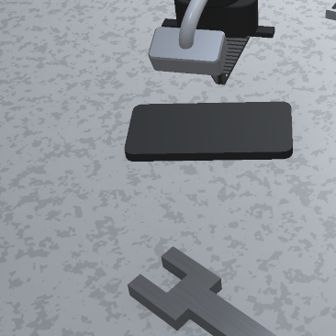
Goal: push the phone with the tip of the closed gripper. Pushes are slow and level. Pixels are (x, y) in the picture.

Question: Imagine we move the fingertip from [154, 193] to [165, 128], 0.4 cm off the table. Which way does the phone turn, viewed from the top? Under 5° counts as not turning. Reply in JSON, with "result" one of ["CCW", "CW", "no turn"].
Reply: {"result": "CW"}
